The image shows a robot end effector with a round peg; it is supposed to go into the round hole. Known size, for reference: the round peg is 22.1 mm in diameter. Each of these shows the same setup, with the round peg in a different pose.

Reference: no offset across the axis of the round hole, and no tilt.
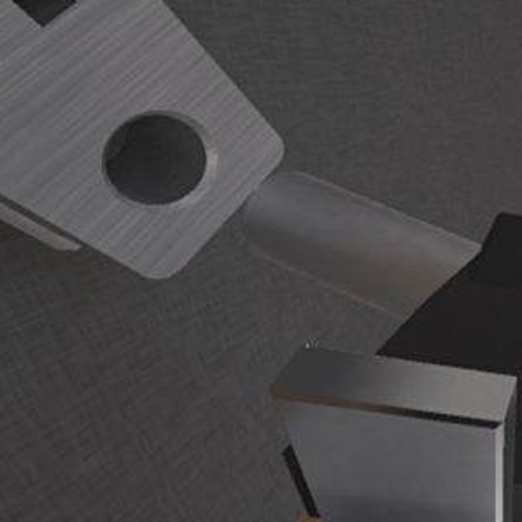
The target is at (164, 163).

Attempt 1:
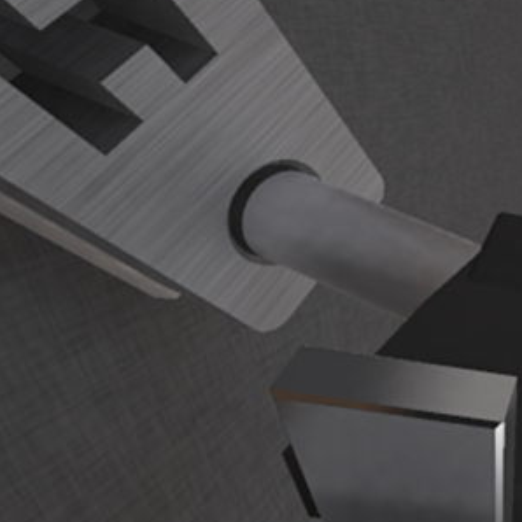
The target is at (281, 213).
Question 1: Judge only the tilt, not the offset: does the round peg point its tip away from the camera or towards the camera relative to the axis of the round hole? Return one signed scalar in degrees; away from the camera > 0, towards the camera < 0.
0
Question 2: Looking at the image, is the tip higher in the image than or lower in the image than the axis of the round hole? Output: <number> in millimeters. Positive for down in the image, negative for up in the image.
0.0
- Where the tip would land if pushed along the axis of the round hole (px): (281, 213)

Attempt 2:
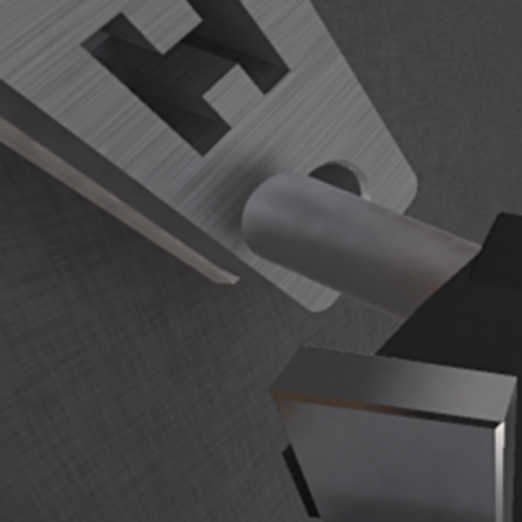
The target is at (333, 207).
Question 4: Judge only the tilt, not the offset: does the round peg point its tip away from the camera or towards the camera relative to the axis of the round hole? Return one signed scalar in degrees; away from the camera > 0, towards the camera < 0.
0
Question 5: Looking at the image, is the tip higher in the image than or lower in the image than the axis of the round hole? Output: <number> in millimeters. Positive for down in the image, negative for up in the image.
6.9
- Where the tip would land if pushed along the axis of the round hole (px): (269, 209)

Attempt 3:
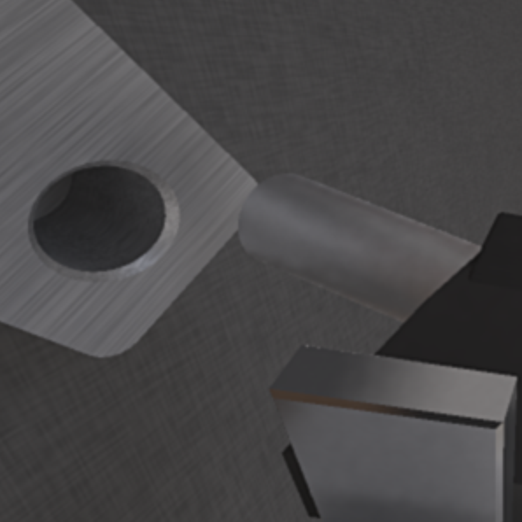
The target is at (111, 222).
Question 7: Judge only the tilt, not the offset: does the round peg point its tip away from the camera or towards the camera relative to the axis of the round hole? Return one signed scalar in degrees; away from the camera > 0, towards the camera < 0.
0
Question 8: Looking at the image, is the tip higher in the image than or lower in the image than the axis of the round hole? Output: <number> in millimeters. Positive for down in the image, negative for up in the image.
-15.5
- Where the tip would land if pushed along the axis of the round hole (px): (220, 192)

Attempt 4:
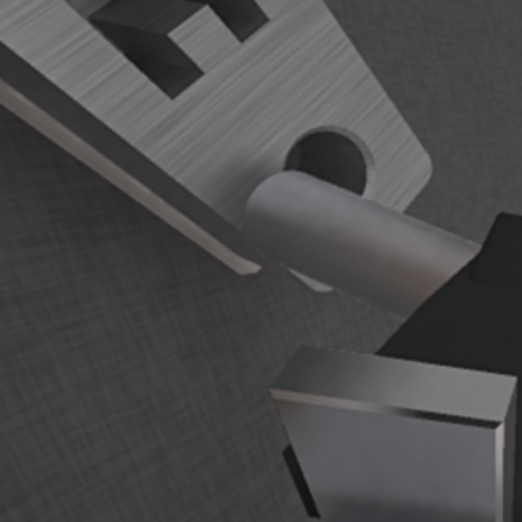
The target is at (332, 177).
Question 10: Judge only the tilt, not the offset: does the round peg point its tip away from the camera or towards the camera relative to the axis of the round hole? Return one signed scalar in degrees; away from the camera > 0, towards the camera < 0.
-11
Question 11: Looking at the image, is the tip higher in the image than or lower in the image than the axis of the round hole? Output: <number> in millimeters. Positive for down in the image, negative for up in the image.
12.8
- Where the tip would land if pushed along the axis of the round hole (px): (271, 210)

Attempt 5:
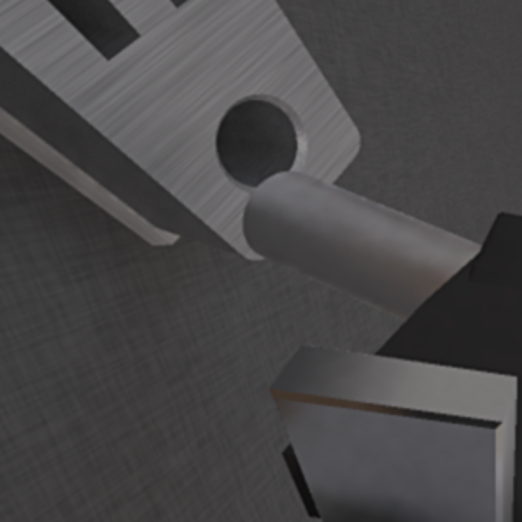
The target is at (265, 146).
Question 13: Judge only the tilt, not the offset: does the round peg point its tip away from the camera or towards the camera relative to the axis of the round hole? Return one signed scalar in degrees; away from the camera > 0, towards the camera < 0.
-1
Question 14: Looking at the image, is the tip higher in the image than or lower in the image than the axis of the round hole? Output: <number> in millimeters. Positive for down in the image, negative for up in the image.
15.3
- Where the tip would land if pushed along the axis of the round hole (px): (207, 191)

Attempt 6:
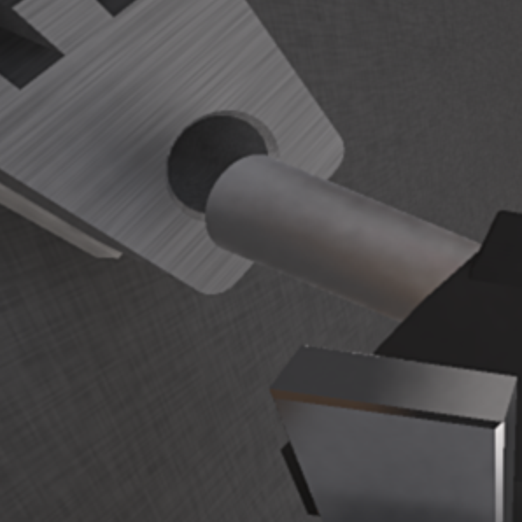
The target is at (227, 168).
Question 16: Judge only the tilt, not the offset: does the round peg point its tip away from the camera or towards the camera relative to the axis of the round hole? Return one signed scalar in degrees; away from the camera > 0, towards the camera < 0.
-9
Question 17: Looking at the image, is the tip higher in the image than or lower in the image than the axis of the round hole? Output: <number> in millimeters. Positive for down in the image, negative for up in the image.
4.9
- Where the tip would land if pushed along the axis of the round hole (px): (204, 182)

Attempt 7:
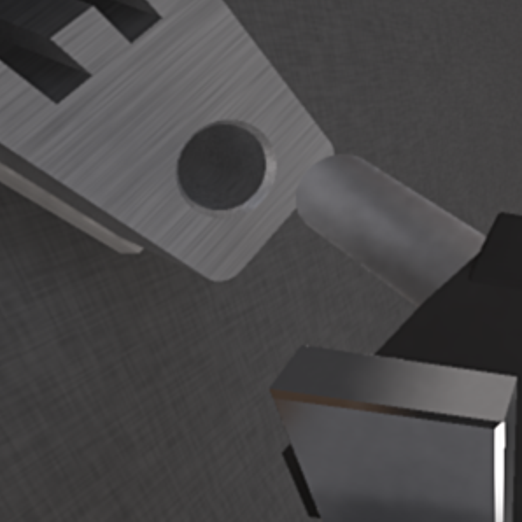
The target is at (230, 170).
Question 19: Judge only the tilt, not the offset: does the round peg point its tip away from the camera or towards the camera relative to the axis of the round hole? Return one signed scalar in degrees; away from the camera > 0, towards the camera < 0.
11
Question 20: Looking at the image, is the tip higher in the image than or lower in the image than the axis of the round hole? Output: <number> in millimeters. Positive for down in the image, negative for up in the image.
-5.1
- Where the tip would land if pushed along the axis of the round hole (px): (253, 159)
